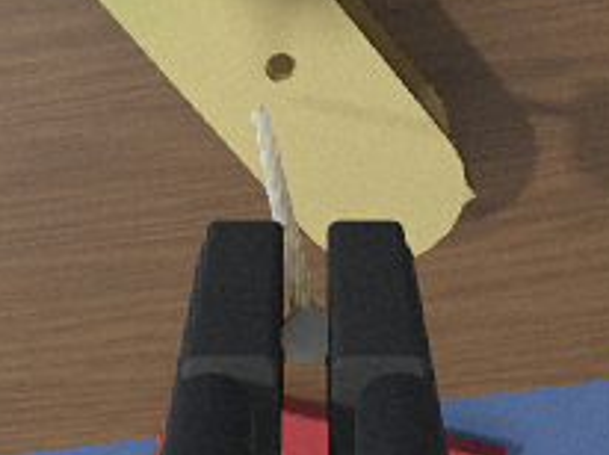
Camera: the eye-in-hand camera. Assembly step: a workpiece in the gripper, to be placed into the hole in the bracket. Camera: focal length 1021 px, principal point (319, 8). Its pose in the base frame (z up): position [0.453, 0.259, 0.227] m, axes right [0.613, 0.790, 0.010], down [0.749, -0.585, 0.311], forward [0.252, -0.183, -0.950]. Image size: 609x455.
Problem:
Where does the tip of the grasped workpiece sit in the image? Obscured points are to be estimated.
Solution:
(259, 105)
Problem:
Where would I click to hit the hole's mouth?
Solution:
(281, 68)
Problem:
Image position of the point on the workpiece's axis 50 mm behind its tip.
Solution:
(288, 238)
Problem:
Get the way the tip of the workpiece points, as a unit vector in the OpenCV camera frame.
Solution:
[-0.14, -0.28, 0.95]
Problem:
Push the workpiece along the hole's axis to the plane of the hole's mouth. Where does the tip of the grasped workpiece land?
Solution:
(261, 90)
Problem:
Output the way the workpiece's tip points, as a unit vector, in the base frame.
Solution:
[-0.06, -0.12, -0.99]
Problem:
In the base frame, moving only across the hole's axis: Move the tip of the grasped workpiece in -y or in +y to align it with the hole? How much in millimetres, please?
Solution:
+y, 5.9 mm
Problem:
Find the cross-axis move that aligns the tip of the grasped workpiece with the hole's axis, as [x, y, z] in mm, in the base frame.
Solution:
[-1.1, 5.9, 0.0]
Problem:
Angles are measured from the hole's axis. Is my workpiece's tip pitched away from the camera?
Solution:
Yes.
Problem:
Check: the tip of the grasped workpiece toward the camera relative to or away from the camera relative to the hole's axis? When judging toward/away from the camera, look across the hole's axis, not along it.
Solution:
away
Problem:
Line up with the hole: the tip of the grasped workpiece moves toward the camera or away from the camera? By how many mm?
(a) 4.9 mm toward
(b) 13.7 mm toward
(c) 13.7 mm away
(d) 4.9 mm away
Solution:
a
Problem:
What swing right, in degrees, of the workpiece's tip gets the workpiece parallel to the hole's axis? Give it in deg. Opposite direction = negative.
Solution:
7.1
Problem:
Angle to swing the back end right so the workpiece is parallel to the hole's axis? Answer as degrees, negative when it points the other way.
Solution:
-7.1
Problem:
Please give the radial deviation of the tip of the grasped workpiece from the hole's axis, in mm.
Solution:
6.0 mm
